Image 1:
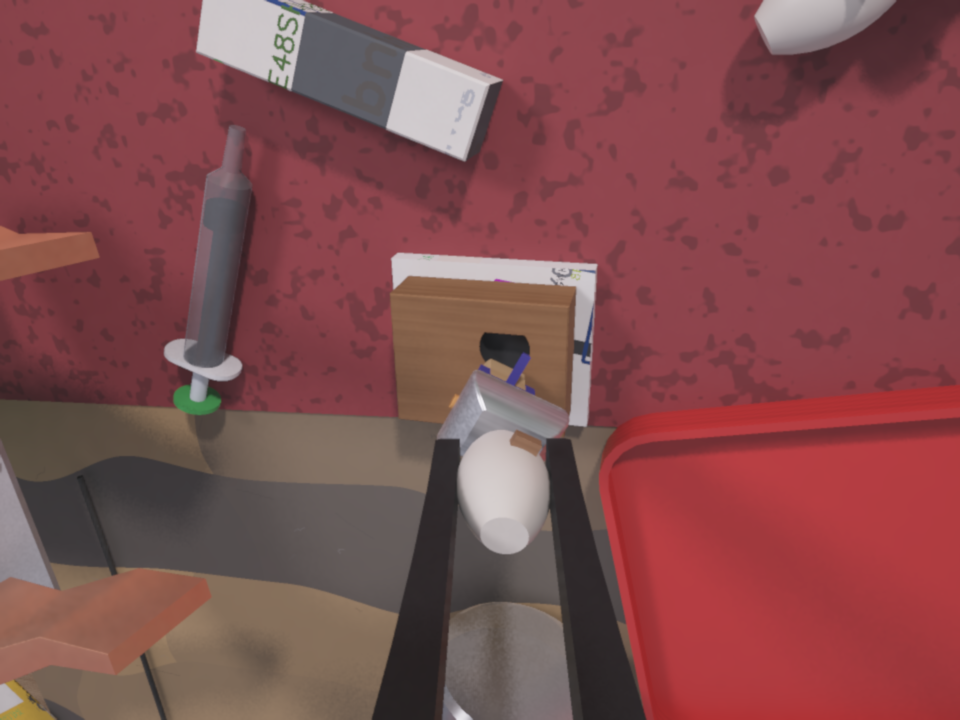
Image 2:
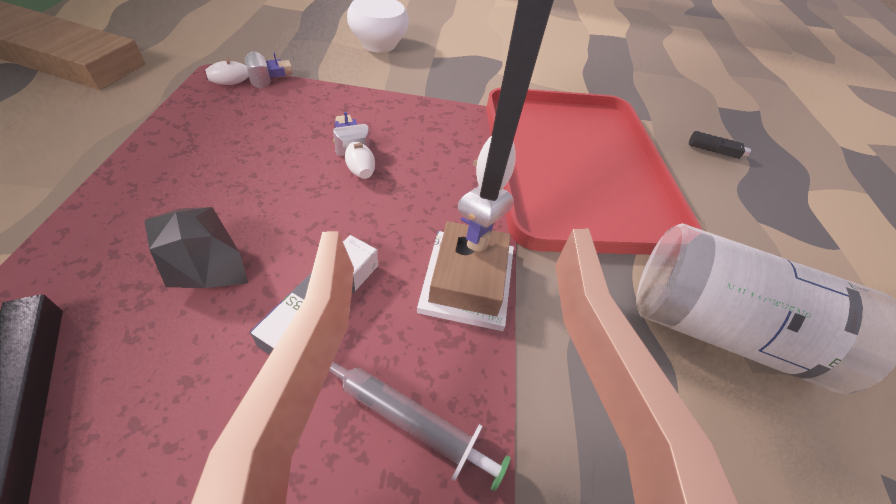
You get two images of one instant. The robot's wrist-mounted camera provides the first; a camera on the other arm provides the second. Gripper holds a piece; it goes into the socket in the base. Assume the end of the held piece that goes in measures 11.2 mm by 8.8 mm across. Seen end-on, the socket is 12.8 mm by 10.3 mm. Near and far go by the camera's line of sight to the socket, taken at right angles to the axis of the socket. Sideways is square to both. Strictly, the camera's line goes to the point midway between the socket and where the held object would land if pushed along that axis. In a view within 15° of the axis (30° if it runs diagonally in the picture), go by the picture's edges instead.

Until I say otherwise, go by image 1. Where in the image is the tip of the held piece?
(501, 376)
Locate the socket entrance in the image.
(504, 348)
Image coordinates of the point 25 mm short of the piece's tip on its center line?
(502, 428)
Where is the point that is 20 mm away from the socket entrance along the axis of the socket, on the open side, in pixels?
(485, 384)
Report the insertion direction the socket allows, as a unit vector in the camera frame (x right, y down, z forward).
[0.24, -0.41, 0.88]
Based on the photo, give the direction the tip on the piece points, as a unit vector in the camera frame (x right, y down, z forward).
[0.02, -0.43, 0.90]
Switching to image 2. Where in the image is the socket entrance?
(464, 245)
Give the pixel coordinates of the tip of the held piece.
(476, 244)
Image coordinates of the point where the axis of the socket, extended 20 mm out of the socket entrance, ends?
(469, 219)
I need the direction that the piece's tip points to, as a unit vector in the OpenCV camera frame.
[-0.15, 0.78, 0.61]
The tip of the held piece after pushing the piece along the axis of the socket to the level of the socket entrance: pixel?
(475, 248)
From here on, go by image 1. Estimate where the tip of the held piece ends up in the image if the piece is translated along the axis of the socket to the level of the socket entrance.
(503, 371)
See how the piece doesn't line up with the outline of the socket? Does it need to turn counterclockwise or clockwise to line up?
counterclockwise
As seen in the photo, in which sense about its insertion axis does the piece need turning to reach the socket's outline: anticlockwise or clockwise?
anticlockwise
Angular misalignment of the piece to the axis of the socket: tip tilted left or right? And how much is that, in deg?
12° left
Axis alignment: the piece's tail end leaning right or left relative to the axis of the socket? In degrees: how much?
12° right
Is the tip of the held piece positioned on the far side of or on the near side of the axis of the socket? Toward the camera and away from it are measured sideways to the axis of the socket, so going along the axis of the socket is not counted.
Far side
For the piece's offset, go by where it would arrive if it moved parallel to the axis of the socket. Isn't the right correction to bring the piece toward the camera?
Yes
